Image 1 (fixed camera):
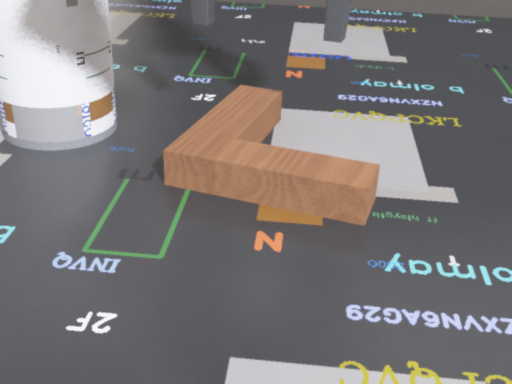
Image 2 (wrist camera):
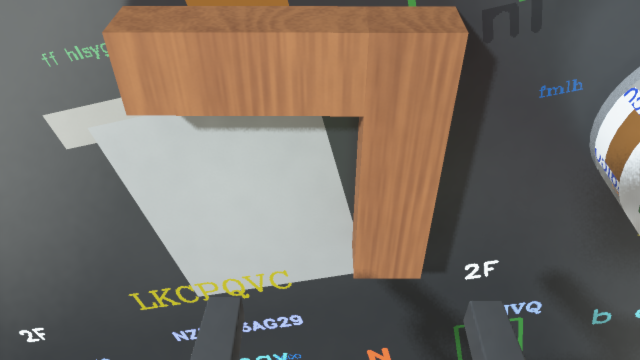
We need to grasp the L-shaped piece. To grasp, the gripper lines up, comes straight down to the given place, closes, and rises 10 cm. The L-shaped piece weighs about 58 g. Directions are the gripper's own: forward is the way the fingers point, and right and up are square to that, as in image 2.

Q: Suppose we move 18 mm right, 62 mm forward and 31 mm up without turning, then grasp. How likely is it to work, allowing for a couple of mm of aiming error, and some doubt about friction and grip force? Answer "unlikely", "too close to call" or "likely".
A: unlikely

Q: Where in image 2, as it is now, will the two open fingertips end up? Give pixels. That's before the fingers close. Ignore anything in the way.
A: (312, 99) and (500, 101)

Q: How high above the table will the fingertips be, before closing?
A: 6 mm
